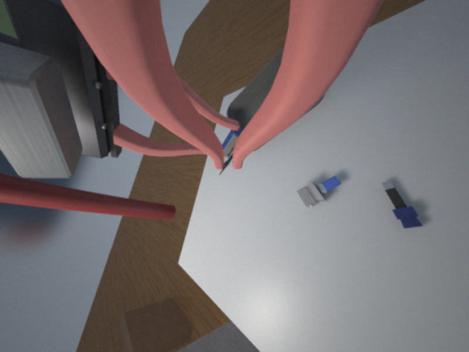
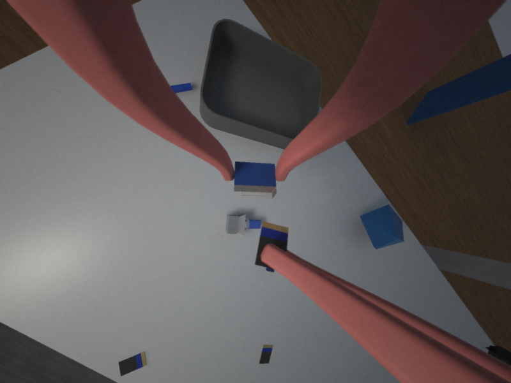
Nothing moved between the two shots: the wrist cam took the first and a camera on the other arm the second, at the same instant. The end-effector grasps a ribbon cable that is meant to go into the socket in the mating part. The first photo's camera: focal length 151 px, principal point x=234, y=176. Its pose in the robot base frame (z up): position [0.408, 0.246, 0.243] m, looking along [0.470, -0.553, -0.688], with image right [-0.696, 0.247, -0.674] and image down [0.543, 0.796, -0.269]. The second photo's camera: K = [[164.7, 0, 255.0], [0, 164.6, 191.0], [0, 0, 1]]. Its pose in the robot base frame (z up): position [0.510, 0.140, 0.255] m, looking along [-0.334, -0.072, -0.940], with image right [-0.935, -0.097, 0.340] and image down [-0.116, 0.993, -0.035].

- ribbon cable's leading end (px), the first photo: x=235, y=149
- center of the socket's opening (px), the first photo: x=232, y=149
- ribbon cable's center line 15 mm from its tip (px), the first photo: x=229, y=159
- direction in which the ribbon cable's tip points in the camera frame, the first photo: [0.33, -0.68, 0.65]
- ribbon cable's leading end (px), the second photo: x=275, y=224
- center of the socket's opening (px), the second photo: x=254, y=195
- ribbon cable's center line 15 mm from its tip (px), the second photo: x=272, y=246
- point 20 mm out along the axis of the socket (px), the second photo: x=254, y=223
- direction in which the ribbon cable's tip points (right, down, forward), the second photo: [0.19, -0.76, 0.62]
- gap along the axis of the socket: 21.9 mm
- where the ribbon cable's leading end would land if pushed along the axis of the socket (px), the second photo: x=274, y=193
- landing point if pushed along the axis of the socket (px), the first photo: x=234, y=137
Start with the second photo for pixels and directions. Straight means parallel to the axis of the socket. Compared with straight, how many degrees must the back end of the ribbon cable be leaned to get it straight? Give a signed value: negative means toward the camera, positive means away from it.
+20°
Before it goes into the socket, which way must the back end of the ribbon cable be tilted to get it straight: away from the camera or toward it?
The back end must be tilted 20° away from the camera.
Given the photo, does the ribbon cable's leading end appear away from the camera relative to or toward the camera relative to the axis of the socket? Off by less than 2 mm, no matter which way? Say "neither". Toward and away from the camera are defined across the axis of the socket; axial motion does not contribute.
toward
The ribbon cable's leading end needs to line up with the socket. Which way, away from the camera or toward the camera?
away
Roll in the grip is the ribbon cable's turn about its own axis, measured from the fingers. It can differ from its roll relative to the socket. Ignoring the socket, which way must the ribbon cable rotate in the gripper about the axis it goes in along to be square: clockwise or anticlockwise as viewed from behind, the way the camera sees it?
anticlockwise
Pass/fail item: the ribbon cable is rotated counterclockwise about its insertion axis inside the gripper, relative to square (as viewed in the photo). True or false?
False
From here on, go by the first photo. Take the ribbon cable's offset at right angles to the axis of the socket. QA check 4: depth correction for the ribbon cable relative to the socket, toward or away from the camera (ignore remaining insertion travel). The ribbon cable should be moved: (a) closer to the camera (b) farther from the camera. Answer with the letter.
b
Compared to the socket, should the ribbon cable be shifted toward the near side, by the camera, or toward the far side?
Toward the far side, 14.3 mm.
